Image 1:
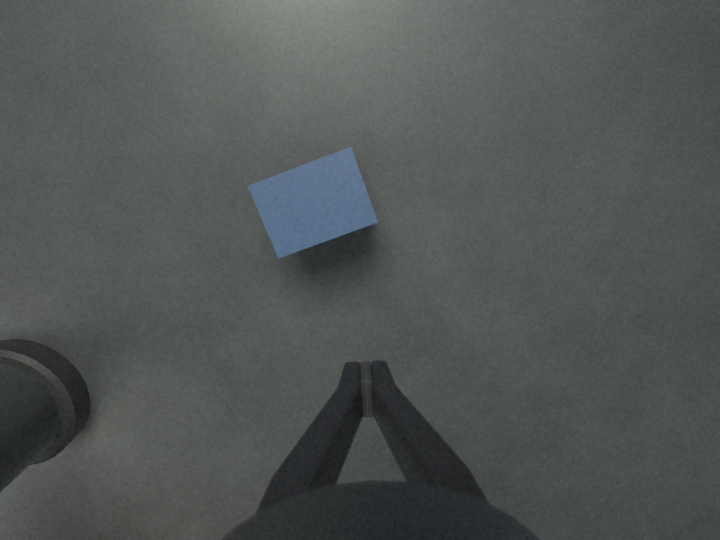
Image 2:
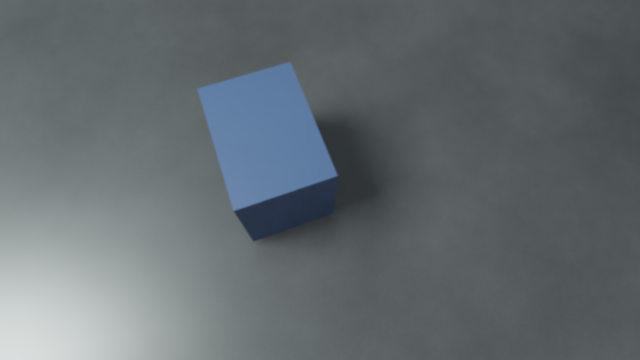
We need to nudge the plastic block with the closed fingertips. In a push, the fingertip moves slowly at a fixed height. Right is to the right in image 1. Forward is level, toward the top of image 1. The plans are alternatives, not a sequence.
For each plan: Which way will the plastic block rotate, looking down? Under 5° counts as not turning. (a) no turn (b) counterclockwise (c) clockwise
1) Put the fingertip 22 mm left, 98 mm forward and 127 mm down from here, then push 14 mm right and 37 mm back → c
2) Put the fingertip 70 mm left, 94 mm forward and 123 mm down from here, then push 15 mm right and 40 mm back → b
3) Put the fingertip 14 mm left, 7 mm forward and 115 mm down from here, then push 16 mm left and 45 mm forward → c
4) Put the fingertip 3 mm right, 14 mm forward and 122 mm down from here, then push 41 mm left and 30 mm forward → c
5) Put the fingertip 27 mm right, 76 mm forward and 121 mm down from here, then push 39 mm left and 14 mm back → a
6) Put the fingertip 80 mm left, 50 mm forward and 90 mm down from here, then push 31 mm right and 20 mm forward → c
